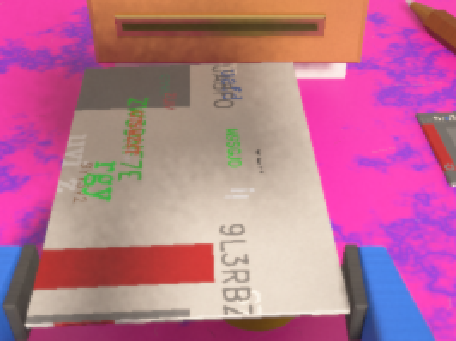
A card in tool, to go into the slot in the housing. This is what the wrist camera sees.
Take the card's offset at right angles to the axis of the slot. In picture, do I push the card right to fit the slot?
Yes
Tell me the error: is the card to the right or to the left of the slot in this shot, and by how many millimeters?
To the left, 7.3 millimeters
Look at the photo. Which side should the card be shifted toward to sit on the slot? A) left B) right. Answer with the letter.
B
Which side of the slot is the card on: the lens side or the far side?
the far side
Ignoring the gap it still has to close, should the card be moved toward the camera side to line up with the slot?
Yes
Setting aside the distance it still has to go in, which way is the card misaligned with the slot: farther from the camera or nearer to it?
Farther
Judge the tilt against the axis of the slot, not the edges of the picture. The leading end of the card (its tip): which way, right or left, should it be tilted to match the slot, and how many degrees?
Right, 3°
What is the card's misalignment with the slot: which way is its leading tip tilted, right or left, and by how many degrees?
Left, 3 degrees
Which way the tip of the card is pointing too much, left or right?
It points too much to the left.
